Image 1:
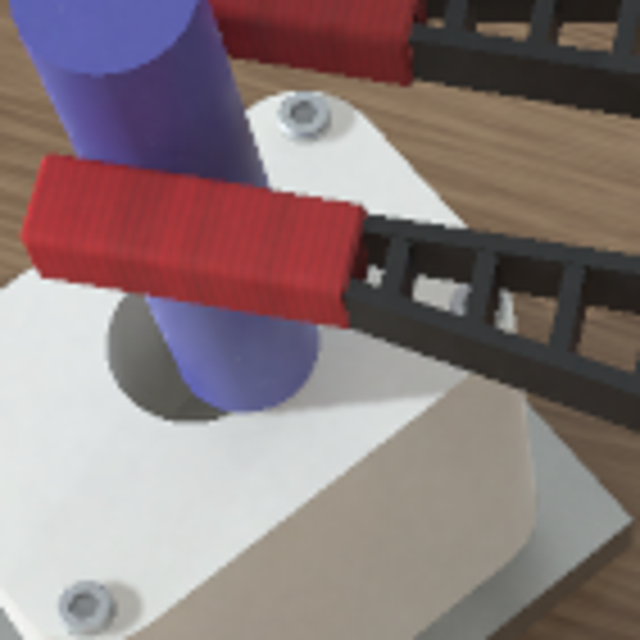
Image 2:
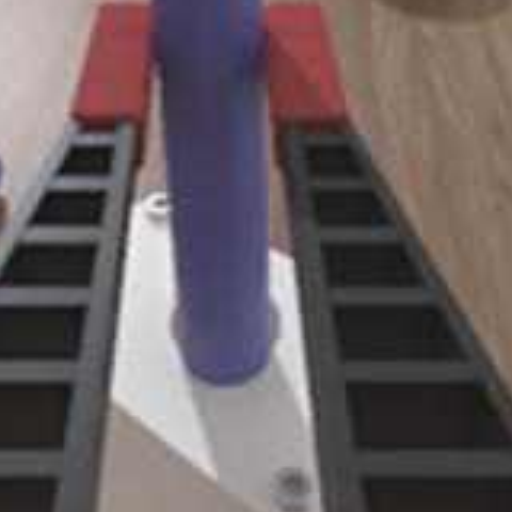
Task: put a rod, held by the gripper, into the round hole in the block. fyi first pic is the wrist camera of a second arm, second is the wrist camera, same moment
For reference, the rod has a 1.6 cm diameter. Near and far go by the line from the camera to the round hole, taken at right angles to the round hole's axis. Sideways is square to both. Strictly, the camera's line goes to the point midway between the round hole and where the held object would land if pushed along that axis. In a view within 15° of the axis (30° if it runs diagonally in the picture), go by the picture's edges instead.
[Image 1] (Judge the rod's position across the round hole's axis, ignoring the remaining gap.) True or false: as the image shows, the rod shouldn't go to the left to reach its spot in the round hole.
False
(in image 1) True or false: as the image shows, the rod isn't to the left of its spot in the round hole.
True
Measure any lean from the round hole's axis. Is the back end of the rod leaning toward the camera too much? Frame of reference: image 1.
Yes
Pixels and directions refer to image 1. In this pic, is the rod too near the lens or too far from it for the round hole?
Too near
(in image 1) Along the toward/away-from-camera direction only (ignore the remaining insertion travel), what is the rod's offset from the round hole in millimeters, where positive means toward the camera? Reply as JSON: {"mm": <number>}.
{"mm": 3}
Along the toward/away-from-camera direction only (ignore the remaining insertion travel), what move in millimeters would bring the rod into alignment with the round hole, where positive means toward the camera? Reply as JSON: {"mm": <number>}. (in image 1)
{"mm": -3}
